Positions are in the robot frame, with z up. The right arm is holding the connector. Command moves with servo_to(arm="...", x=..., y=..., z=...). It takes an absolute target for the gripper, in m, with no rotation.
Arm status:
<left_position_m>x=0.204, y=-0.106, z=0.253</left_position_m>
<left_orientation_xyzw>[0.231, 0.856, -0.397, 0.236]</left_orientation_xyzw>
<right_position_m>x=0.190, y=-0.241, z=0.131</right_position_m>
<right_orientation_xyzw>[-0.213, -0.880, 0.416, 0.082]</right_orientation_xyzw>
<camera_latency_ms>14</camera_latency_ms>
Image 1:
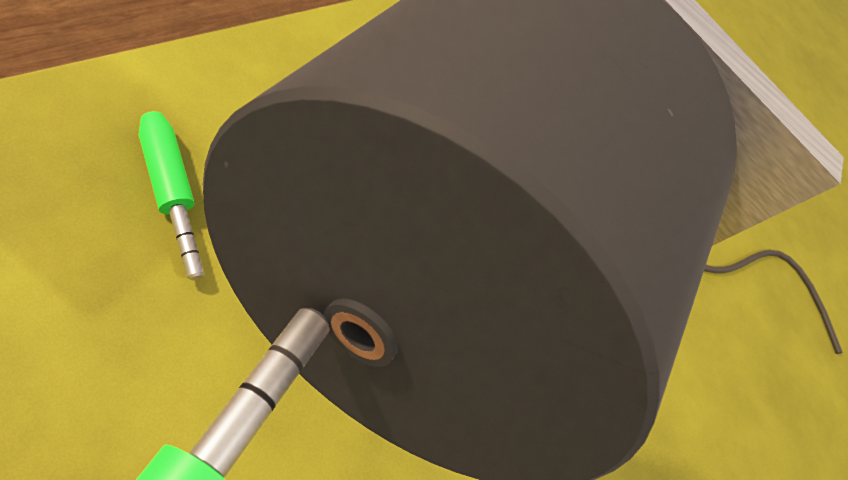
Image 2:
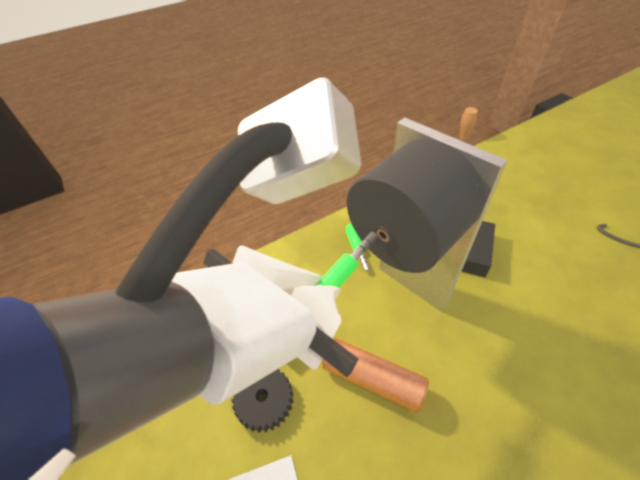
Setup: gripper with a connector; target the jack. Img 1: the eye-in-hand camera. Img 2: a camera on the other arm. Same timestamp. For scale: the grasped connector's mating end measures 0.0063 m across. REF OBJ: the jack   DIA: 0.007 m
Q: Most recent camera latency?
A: 14 ms
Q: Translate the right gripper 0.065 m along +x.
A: servo_to(arm="right", x=0.255, y=-0.241, z=0.131)
